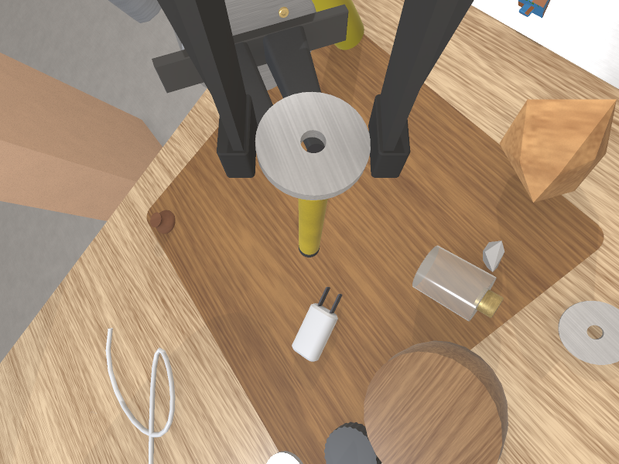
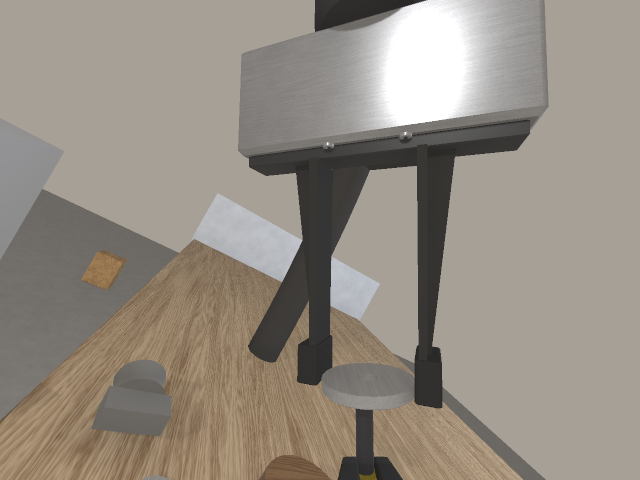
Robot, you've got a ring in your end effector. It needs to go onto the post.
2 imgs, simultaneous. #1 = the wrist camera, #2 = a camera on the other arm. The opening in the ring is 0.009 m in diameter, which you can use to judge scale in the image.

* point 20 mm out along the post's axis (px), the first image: (319, 122)
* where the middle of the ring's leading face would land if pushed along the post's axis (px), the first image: (312, 152)
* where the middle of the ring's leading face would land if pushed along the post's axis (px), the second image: (367, 397)
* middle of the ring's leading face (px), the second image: (367, 388)
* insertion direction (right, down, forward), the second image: [0.00, 1.00, -0.09]
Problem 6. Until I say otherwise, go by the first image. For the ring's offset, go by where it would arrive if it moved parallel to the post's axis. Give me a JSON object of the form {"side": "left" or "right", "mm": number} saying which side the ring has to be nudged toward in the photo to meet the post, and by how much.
{"side": "right", "mm": 1.6}
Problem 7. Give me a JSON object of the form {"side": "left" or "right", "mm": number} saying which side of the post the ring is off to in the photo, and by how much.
{"side": "left", "mm": 1.6}
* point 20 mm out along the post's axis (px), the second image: (363, 349)
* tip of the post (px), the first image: (316, 152)
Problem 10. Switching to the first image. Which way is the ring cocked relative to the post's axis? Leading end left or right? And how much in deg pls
1° left
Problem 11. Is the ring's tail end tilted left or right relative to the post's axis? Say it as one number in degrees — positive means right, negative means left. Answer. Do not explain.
1
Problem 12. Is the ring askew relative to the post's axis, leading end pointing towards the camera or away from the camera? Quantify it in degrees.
1° away
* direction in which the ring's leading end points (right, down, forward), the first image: [-0.05, 0.28, 0.96]
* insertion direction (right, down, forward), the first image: [-0.02, 0.30, 0.95]
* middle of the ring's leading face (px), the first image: (312, 148)
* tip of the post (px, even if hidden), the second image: (364, 396)
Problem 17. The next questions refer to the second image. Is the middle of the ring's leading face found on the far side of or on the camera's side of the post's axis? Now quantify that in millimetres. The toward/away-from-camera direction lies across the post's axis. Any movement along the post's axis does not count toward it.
0.3 mm to the camera's side
